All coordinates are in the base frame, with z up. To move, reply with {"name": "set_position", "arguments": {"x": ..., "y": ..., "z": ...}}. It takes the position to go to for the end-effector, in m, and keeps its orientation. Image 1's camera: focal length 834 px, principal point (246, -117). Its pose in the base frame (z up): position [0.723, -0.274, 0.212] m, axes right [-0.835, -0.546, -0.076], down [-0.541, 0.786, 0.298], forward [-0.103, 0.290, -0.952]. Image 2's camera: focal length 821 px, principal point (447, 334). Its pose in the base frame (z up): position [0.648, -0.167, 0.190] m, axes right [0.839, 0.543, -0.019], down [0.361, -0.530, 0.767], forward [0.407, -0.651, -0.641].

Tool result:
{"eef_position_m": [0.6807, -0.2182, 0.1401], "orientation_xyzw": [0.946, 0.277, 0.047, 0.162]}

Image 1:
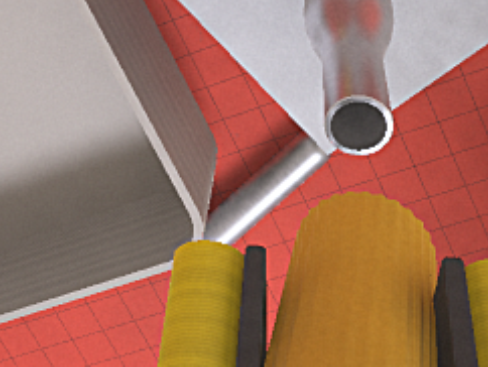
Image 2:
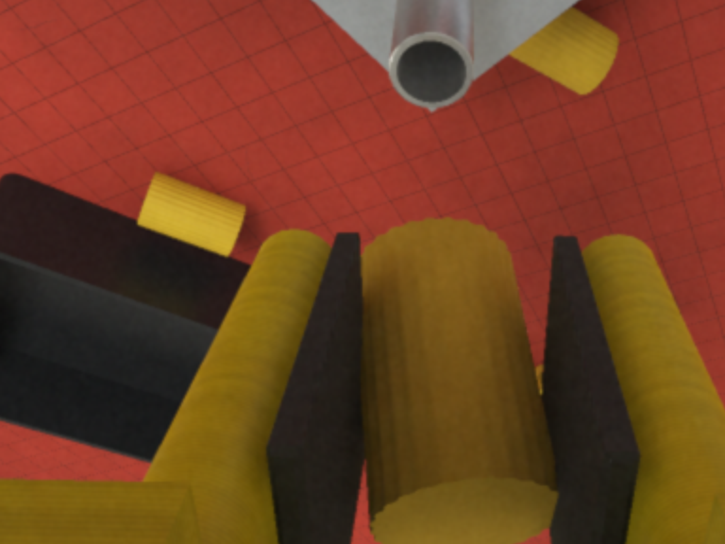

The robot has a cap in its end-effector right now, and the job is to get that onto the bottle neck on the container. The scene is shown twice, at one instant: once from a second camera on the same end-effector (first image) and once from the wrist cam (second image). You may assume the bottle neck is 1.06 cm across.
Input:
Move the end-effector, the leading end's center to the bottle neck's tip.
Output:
{"name": "set_position", "arguments": {"x": 0.6779, "y": -0.2159, "z": 0.1091}}

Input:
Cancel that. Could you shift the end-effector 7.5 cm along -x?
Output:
{"name": "set_position", "arguments": {"x": 0.6057, "y": -0.2182, "z": 0.1401}}
